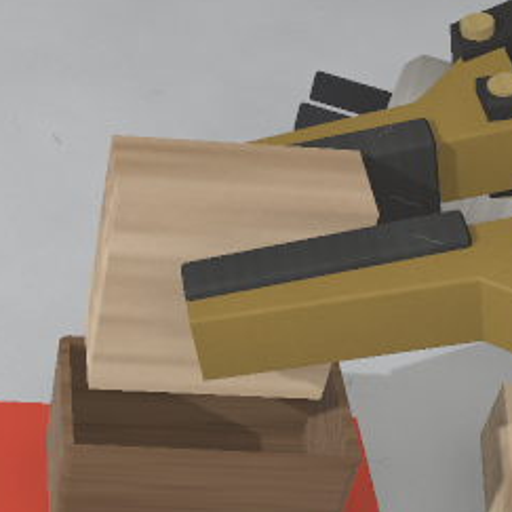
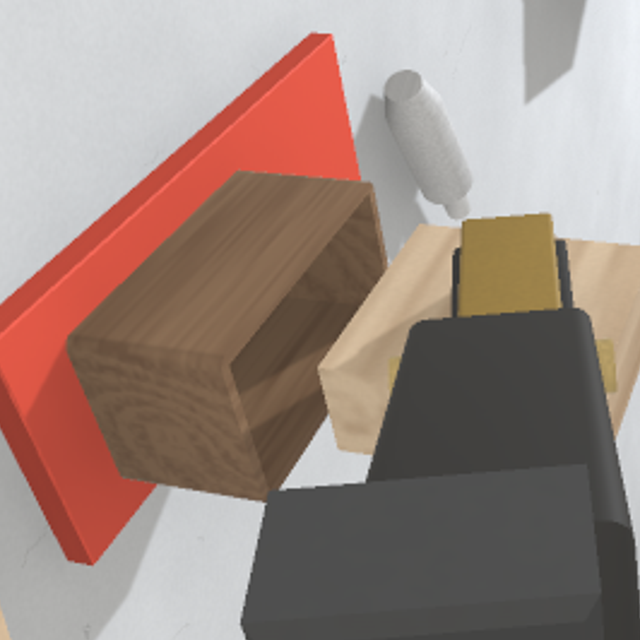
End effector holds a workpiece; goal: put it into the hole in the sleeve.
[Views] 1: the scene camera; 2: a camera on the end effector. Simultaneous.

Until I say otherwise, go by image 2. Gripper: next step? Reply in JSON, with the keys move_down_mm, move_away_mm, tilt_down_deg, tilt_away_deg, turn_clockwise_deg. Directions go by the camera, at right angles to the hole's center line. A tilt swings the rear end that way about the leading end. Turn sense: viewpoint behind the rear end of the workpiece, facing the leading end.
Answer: {"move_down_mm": 1.3, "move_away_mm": -1.6, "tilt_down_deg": 0, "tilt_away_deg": 0, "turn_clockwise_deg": 0}
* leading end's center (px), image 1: [200, 360]
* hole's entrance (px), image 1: [206, 397]
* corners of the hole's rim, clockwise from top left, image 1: [69, 342], [327, 355], [351, 455], [73, 444]
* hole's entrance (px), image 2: [322, 333]
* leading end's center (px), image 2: [381, 330]
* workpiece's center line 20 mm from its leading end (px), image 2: [526, 349]
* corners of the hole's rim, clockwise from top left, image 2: [369, 192], [391, 309], [269, 491], [229, 365]
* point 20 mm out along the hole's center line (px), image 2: [465, 351]
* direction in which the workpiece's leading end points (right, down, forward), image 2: [-0.96, -0.12, 0.25]
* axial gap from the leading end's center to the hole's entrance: 7.5 mm
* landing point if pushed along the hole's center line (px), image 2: [329, 324]
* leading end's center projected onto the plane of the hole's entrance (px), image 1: [192, 396]
